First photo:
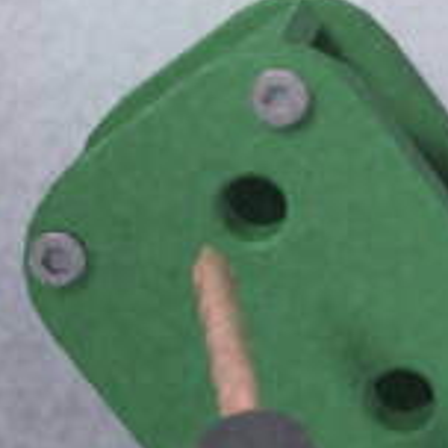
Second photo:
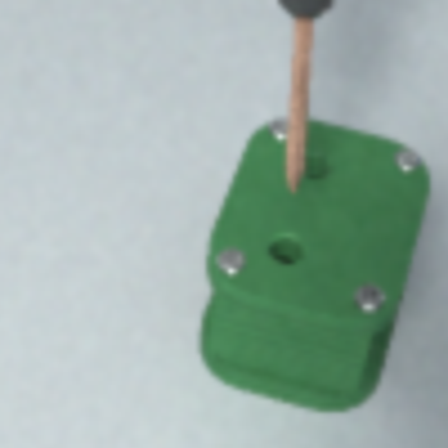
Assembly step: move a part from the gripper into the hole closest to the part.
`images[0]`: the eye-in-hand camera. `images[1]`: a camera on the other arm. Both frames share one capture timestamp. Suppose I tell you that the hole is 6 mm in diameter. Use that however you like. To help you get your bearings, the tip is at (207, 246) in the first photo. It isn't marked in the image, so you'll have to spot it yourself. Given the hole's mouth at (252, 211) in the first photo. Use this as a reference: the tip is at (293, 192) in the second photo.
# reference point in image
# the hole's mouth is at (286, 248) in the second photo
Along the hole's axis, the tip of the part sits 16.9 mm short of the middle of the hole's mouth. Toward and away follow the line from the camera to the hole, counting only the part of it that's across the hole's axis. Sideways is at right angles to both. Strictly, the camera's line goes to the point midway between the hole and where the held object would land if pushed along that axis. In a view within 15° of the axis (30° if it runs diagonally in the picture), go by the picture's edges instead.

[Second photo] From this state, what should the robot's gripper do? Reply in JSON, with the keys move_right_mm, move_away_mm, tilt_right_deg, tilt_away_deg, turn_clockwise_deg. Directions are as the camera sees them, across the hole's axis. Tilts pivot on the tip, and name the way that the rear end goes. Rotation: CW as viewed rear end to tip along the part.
{"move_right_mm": 0.4, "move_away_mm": 2.5, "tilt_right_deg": 4, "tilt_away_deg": -15, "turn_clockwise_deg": 0}
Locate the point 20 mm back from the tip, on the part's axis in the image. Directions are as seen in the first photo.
(232, 363)
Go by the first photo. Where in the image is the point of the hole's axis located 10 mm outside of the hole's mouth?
(237, 245)
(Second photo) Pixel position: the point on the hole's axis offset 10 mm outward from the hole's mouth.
(292, 210)
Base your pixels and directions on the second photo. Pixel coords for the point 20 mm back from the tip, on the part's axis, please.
(300, 86)
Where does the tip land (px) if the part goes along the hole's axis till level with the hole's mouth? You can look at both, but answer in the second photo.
(283, 258)
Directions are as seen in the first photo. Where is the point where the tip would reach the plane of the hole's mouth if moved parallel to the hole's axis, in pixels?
(235, 188)
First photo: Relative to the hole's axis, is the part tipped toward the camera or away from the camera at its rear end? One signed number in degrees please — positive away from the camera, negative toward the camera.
2
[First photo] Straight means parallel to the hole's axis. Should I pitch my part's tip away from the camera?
Yes.
